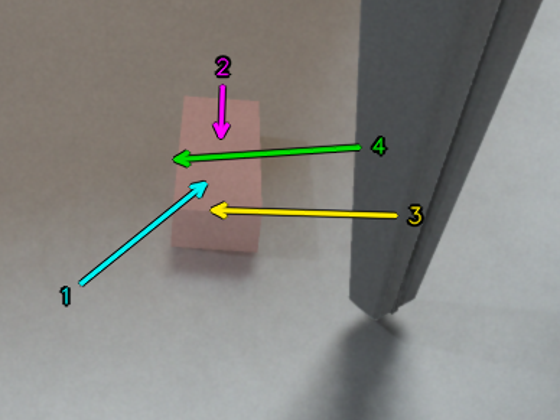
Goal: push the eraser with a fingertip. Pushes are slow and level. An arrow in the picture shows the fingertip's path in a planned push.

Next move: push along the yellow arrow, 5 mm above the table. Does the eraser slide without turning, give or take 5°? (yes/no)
no
